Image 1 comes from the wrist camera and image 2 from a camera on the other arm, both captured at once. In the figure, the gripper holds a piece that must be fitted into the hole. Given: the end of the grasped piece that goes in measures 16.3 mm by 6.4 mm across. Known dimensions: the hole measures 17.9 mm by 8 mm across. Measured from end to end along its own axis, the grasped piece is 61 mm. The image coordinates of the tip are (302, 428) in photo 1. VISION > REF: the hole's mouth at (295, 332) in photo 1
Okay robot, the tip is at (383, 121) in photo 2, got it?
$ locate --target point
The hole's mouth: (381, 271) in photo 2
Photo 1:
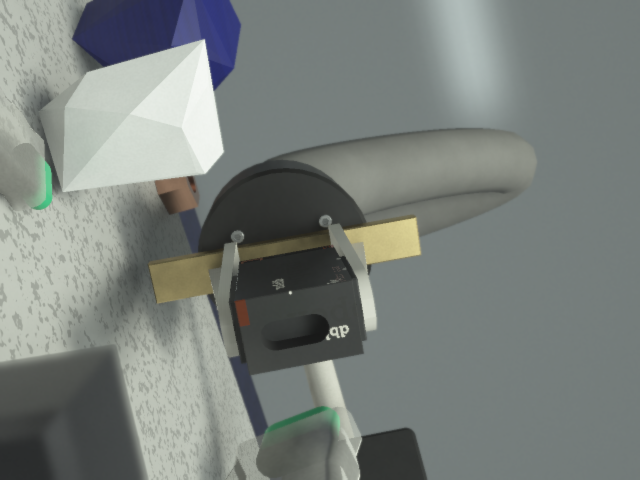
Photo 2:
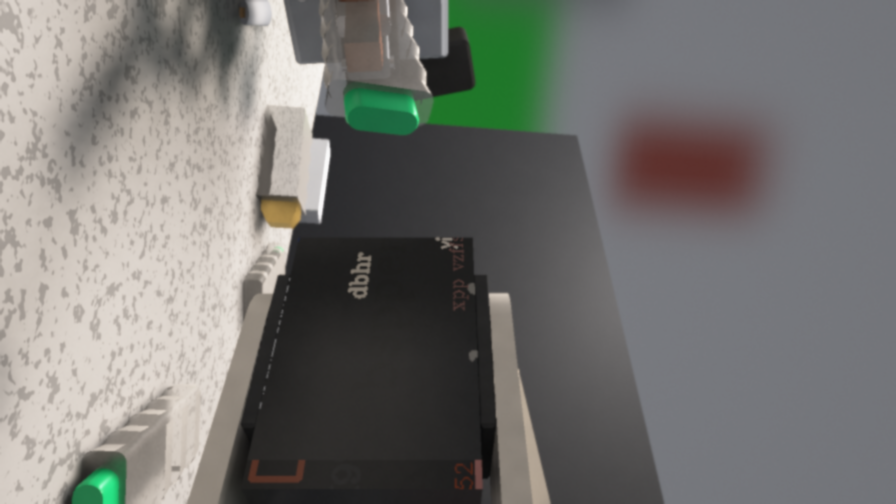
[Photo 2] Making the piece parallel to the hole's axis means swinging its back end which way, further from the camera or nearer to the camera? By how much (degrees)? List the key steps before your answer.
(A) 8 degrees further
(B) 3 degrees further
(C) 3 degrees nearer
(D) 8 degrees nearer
Tip at (383, 121)
50 mm back along its center line: (364, 18)
If it were straight, that would be at (396, 14)
The difference has a component of 7.9 px further from the camera
At about 3.46 px/mm, that's 7.9 / 3.46 = 2.3 mm
Its back end leans asin(2.3 / 50) = 3° that way, so its tip points nearer to the camera
Answer: C
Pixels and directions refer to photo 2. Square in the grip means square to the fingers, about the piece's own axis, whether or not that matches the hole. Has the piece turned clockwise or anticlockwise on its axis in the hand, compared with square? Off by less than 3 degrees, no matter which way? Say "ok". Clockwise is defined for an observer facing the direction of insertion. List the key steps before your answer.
Across its tip, its midline runs from (348, 116) to (416, 125)
Square in the fingers, that would run from (348, 124) to (417, 117)
So it's rolled about 15° anticlockwise
Answer: Anticlockwise
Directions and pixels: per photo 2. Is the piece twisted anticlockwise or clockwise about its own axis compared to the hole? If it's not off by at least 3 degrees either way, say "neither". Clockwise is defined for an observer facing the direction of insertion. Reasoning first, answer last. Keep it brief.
Across its tip, its midline runs from (348, 116) to (416, 125)
Matched to the hole, that would run from (348, 124) to (417, 117)
So it's rolled about 15° anticlockwise
Answer: Anticlockwise
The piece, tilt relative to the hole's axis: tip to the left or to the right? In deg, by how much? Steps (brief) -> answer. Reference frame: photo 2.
Tip at (383, 121)
50 mm back along its center line: (364, 18)
If it were straight, that would be at (396, 14)
The difference has a component of 30.8 px to the left
At about 3.67 px/mm, that's 30.8 / 3.67 = 8.4 mm
Its back end leans asin(8.4 / 50) = 10° that way, so its tip points to the right
Answer: 10 degrees right
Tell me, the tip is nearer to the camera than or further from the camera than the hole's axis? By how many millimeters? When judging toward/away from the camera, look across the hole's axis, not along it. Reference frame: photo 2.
6.6 mm nearer
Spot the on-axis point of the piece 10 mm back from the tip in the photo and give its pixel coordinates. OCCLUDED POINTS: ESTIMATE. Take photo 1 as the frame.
(296, 453)
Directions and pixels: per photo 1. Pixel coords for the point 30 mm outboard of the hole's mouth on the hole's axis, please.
(302, 379)
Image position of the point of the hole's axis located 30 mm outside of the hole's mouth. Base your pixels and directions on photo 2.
(391, 168)
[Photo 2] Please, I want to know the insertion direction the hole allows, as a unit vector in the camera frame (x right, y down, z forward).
[0.00, 0.74, -0.68]
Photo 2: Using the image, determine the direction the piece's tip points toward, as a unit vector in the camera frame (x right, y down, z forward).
[0.17, 0.71, -0.68]
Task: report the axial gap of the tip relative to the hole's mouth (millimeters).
37.7
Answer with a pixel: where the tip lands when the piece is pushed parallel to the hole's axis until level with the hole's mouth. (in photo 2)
(367, 245)
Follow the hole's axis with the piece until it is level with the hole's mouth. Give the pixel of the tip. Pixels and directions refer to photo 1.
(292, 358)
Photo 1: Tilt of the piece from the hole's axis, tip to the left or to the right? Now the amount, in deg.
10 degrees right
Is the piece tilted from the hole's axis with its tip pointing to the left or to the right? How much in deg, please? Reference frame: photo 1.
10 degrees right
